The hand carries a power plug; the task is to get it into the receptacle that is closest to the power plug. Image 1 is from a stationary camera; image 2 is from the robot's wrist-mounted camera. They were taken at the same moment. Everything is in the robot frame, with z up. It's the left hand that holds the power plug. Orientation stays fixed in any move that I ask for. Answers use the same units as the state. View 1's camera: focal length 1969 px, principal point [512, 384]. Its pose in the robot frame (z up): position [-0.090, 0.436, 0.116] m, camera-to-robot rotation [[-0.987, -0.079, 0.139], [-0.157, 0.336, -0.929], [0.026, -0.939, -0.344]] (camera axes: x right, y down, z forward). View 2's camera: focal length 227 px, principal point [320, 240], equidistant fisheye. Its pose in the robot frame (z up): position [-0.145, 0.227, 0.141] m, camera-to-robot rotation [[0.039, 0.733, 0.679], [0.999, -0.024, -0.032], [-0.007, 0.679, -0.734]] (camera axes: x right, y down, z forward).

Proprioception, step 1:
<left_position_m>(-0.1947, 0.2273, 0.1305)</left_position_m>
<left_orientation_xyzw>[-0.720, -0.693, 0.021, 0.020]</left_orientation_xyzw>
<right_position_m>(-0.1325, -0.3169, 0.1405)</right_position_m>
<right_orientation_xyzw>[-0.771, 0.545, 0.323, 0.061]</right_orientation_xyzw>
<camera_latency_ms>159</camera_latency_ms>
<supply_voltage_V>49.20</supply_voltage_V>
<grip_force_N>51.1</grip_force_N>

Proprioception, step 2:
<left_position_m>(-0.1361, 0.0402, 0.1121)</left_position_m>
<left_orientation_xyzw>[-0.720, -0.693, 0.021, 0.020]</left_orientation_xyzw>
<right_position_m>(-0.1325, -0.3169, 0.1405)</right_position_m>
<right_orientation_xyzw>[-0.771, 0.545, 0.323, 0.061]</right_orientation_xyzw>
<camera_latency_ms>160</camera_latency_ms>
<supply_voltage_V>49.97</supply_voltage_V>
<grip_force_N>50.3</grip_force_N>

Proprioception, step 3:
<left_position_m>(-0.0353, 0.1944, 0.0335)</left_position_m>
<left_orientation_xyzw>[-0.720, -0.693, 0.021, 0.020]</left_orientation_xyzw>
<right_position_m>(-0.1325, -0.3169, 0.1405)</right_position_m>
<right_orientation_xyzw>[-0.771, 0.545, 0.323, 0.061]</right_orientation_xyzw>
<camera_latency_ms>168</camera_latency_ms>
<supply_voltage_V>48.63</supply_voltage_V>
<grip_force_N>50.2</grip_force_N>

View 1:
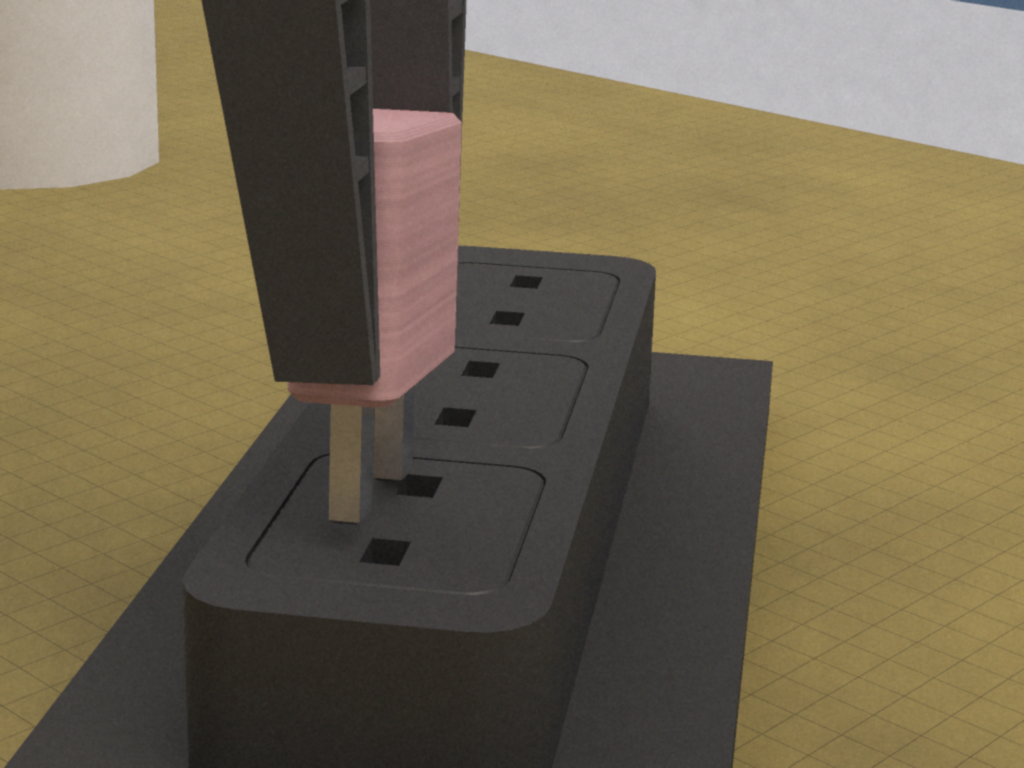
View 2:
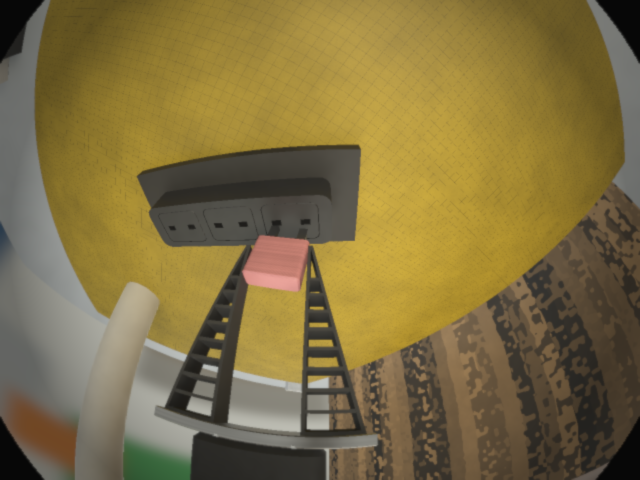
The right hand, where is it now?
(-0.1325, -0.3169, 0.1405)
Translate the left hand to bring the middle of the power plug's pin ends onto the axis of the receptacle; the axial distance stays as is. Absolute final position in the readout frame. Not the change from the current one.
(-0.0398, 0.1956, 0.0335)
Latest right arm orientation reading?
[-0.771, 0.545, 0.323, 0.061]
